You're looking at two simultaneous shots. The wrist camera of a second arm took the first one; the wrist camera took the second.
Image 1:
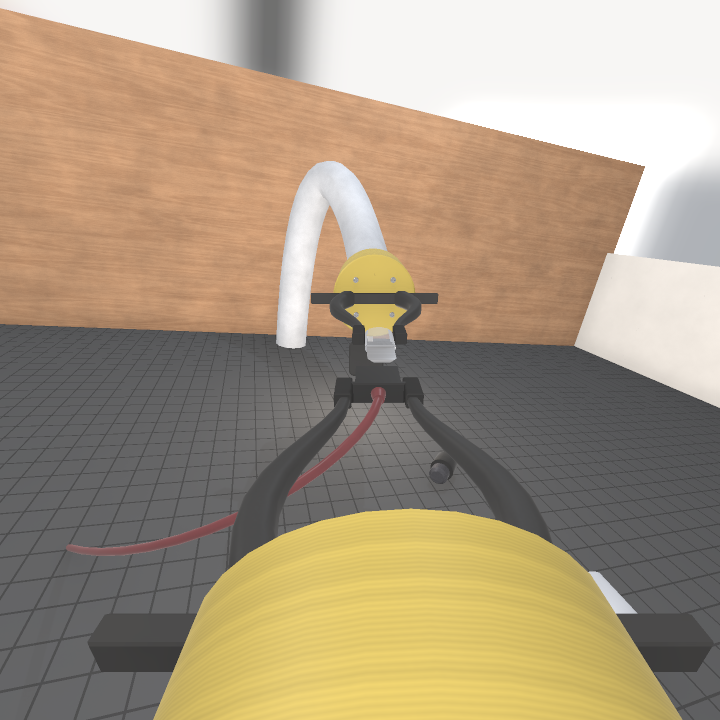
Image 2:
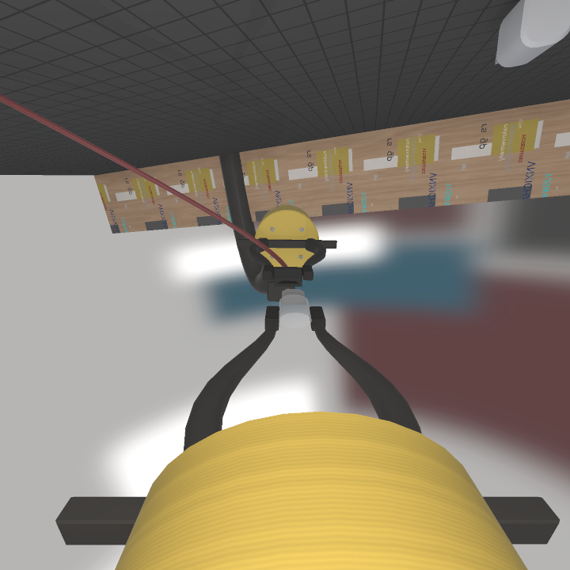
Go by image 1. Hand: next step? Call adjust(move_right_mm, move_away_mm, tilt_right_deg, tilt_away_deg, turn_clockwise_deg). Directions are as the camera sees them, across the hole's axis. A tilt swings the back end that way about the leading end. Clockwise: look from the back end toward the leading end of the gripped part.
adjust(-3.5, 0.7, 0, 0, 0)
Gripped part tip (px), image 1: (381, 360)
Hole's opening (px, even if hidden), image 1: (376, 372)
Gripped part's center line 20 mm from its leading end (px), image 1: (380, 348)
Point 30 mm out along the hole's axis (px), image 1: (374, 352)
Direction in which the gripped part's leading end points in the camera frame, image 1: [0.00, 0.40, -0.92]
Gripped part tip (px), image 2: (293, 289)
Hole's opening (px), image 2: (288, 282)
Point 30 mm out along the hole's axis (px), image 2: (288, 297)
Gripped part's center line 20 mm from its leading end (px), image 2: (293, 301)
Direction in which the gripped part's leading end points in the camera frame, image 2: [-0.01, -0.37, 0.93]
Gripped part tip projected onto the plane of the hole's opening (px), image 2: (292, 283)
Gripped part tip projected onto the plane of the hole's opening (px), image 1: (383, 370)
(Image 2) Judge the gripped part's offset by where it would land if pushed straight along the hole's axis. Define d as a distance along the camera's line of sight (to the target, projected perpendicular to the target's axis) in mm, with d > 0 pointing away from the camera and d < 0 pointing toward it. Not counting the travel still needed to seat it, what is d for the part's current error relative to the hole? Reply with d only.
1.3
